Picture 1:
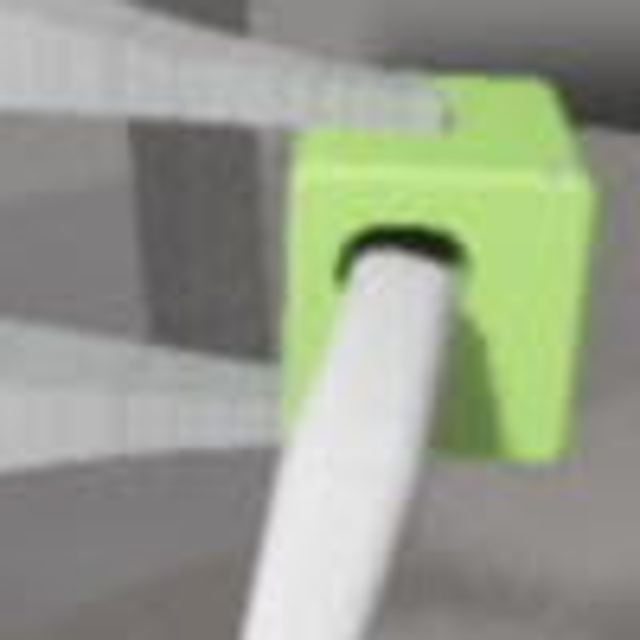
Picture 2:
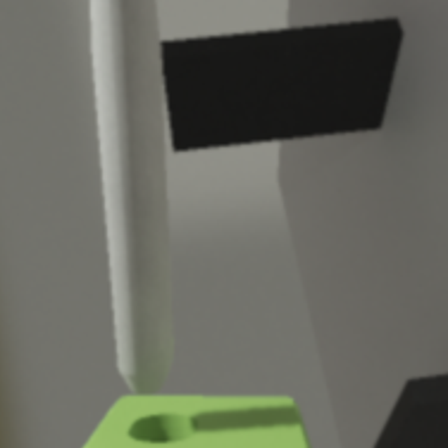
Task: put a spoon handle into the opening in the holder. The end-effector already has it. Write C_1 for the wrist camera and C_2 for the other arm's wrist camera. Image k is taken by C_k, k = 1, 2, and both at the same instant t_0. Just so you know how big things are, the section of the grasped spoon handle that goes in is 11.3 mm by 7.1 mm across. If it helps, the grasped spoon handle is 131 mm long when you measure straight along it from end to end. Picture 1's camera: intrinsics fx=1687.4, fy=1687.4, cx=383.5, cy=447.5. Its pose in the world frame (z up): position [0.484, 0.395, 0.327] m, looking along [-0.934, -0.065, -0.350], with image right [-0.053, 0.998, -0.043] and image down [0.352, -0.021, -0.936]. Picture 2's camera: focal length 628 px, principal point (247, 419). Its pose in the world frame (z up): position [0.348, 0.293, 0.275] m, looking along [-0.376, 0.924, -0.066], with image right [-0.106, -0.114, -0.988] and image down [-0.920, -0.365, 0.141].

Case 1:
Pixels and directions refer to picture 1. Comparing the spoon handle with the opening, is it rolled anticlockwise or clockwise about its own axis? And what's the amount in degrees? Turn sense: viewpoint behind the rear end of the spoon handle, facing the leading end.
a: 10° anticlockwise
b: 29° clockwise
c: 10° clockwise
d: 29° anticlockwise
c

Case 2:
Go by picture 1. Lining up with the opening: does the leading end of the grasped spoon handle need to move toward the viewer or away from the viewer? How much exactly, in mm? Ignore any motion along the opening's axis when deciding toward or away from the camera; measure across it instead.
2.1 mm away

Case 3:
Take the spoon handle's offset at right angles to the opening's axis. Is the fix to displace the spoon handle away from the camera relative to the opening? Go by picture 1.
Yes

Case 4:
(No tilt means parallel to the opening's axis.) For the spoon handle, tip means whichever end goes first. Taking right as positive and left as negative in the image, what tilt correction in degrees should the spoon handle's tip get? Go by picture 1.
-8°

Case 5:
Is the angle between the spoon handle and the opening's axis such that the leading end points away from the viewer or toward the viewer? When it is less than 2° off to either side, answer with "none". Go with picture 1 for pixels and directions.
none

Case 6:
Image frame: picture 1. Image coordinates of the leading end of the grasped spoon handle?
(408, 276)

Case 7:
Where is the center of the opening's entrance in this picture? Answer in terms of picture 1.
(403, 271)

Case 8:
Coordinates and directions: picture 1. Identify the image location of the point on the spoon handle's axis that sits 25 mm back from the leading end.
(379, 378)

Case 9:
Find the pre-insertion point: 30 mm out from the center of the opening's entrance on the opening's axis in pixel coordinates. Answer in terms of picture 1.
(414, 394)

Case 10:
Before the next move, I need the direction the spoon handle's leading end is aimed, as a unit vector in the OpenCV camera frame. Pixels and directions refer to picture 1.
[0.11, -0.45, 0.88]

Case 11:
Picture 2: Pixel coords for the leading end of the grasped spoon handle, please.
(148, 386)

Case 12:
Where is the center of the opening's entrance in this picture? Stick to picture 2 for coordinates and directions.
(163, 427)

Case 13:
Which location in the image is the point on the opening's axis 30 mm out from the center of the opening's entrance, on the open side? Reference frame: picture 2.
(157, 231)

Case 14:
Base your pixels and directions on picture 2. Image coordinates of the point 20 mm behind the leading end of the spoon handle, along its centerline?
(140, 256)

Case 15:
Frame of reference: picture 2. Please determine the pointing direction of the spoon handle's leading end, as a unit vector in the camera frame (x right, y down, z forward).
[-0.01, 0.90, 0.43]

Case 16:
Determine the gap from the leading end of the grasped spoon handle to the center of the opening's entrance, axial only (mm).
6.7

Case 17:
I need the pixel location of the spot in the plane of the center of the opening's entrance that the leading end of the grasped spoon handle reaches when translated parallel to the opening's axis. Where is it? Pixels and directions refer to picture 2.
(150, 427)

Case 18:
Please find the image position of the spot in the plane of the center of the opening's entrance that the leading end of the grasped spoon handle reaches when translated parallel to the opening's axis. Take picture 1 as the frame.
(406, 252)

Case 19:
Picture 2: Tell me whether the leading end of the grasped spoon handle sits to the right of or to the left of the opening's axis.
left
